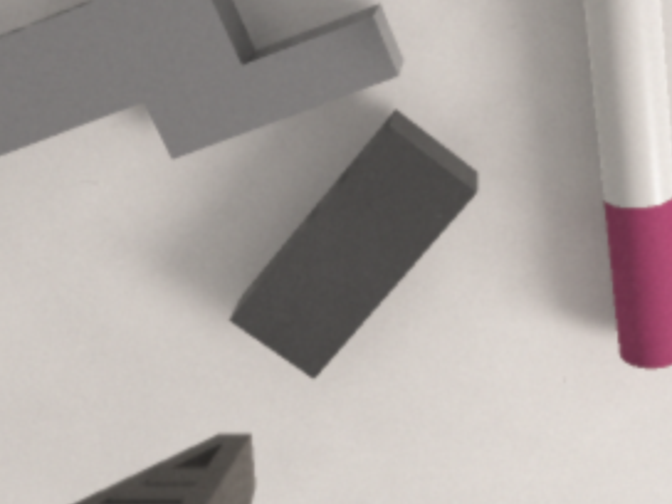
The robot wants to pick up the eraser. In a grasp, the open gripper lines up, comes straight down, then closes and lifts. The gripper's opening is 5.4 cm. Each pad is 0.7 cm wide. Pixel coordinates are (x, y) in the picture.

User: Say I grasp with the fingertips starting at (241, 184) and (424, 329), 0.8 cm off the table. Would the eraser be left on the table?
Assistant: No.
